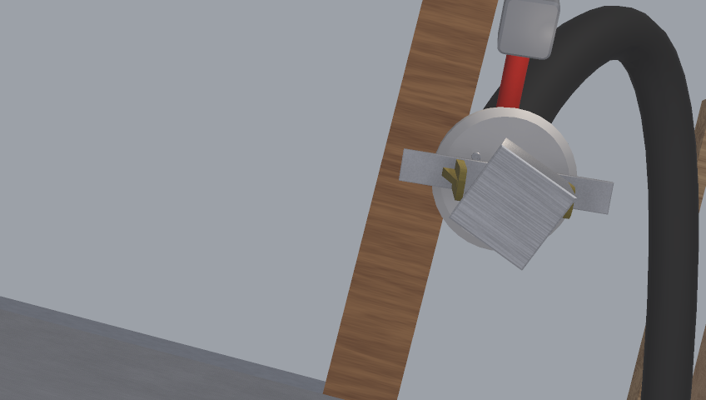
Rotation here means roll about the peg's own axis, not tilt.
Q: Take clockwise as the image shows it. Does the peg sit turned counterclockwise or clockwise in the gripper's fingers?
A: clockwise
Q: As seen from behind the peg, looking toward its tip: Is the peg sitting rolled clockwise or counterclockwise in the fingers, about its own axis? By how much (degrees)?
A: counterclockwise, 26.2°
